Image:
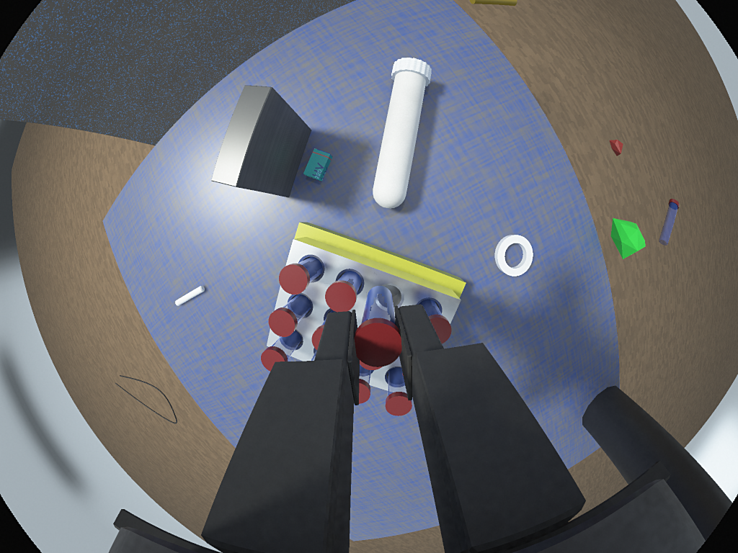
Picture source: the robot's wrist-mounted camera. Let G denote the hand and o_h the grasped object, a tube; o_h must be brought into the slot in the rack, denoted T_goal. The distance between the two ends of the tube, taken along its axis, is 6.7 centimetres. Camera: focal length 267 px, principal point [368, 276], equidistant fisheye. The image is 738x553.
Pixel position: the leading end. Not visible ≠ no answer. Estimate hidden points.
[379, 297]
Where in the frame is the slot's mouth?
[389, 297]
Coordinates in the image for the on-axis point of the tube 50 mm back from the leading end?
[378, 328]
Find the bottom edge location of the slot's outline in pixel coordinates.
[389, 308]
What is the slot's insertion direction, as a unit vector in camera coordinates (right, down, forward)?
[0.07, -0.20, 0.98]
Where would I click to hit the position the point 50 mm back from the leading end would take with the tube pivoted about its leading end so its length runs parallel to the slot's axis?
[375, 330]
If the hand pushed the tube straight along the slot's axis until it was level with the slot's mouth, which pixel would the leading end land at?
[381, 286]
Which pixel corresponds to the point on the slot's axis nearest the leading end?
[389, 309]
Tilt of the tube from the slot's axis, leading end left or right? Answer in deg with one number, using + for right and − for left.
-1
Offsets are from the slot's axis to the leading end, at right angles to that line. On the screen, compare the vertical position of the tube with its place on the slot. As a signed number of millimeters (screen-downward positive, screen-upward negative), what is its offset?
-8 mm
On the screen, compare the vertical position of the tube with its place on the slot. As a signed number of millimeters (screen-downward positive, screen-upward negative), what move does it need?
+8 mm
